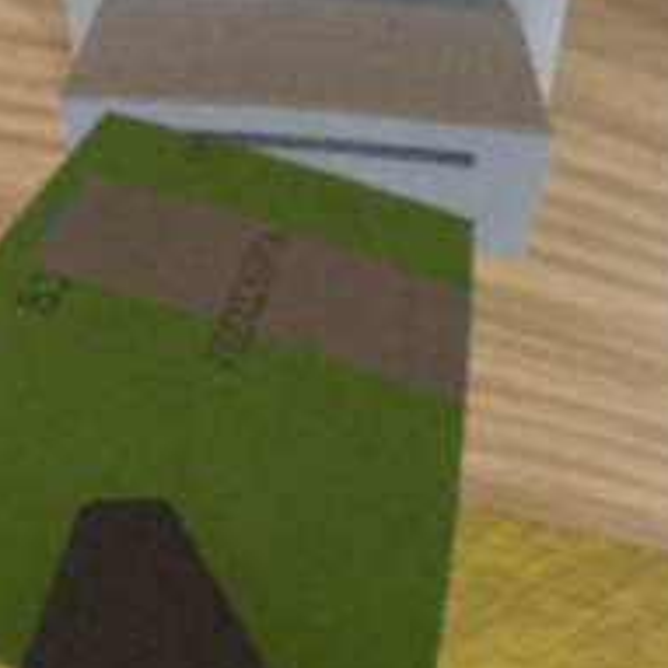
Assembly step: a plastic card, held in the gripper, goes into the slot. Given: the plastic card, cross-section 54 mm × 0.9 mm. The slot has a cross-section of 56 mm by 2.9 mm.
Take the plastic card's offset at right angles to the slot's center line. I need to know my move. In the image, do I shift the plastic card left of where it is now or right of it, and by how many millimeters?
Right of it, 1 mm

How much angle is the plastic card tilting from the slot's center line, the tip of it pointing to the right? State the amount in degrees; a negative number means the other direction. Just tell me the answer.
+6.9
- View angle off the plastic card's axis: 27.4 degrees
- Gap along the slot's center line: 15 mm
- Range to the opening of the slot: 14.9 cm

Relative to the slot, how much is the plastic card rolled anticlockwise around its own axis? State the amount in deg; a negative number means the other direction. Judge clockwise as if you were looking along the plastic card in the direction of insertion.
-10.2

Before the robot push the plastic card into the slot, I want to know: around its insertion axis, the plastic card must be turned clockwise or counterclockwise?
Counterclockwise
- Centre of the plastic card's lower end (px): [289, 162]
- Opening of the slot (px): [297, 143]

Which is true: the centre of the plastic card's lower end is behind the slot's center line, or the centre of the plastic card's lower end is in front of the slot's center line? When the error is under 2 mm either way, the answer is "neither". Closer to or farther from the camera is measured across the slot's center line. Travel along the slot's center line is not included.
In front

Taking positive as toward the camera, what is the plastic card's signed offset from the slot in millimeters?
+8 mm

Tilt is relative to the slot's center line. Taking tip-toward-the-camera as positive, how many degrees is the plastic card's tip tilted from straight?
-10.7 degrees

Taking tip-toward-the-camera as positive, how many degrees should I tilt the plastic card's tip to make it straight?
10.7 degrees
